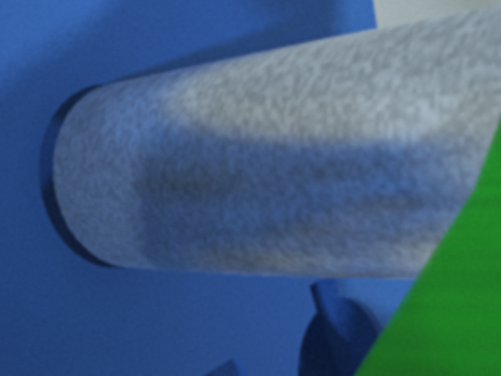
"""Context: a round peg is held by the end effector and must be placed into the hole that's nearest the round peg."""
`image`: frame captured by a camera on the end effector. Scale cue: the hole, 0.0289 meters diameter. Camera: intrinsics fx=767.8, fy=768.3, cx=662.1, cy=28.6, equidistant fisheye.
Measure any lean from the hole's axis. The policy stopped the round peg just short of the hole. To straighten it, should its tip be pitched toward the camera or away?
Its tip should be pitched toward the camera.
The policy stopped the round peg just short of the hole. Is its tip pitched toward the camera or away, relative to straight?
Its tip is pitched away from the camera.
